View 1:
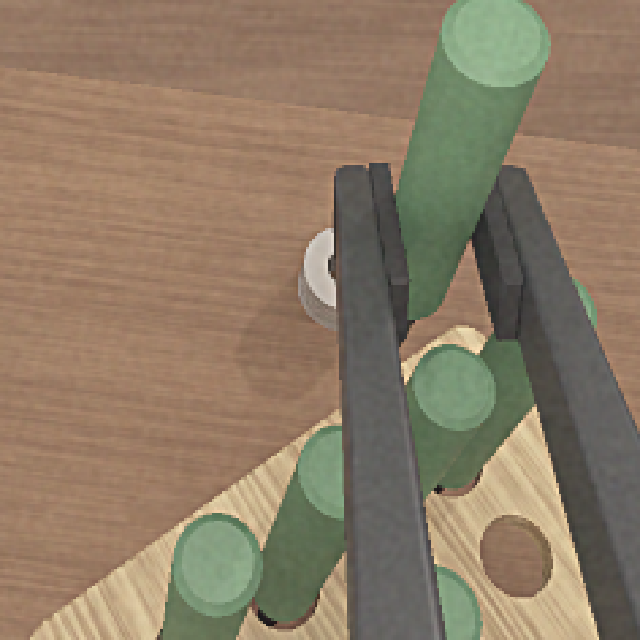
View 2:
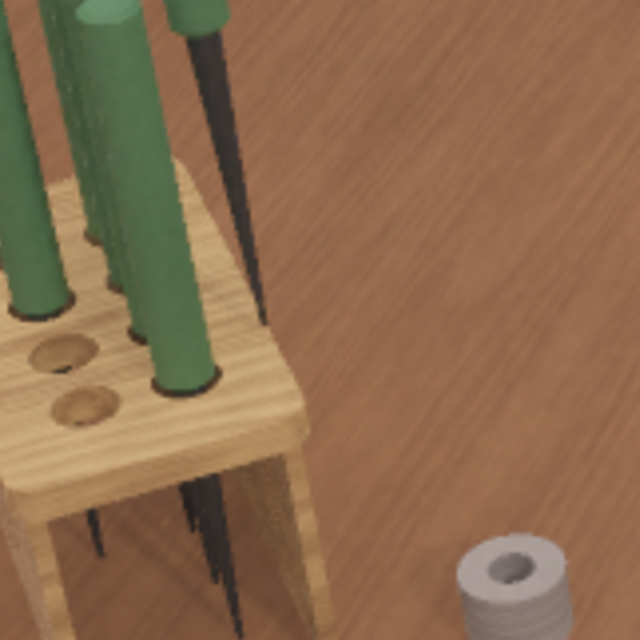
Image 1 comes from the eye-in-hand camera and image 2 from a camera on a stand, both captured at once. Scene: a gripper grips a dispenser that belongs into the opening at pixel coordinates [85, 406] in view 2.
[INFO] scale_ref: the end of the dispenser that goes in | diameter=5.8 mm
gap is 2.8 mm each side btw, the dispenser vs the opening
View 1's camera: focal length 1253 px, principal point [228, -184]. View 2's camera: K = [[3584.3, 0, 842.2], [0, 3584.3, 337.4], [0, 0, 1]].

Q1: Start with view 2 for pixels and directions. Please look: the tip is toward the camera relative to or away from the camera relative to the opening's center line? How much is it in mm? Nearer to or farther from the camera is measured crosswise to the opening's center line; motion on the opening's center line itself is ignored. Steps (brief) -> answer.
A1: View 2: tip at [264, 325], opening at [85, 406]
View 1: tip at [372, 389], opening at [516, 555]
Let g be the gap along the axis, d the offset away from view 2's camera, and s the offset to the right in view 2
s ≈ 30.1 mm
In view 2 it looks 6.5 mm out along the axis: 0.83 g + 0.56 d - 0.02 s = 6.5
In view 1 it looks -3.2 mm out along the axis: 0.31 g - 0.94 d + 0.14 s = -3.2
Solving: g = 2.6 mm, d = 8.8 mm
Answer: Away, 8.8 mm

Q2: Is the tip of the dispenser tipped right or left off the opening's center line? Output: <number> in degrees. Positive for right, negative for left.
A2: 1

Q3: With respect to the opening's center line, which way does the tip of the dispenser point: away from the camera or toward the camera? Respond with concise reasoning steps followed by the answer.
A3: Tip at [264, 325]
50 mm back along its center line: [205, 46]
If it were straight, that would be at [213, 57]
The difference has a component of 12.3 px away from the camera
At about 3.17 px/mm, that's 12.3 / 3.17 = 3.9 mm
Its rear end leans asin(3.9 / 50) = 4° that way, so its tip points toward the camera
Answer: Toward

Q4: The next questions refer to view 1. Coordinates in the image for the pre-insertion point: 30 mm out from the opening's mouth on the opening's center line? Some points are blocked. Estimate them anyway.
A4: [568, 510]

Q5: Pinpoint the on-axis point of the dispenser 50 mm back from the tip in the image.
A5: [405, 293]

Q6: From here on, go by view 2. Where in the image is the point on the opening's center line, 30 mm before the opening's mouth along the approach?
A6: [49, 248]

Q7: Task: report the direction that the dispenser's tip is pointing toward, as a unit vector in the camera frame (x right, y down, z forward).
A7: [0.10, 0.86, 0.51]

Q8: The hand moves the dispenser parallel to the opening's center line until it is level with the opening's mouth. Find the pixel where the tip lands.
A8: [267, 338]

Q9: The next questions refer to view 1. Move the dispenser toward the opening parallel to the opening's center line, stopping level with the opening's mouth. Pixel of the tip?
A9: [369, 394]
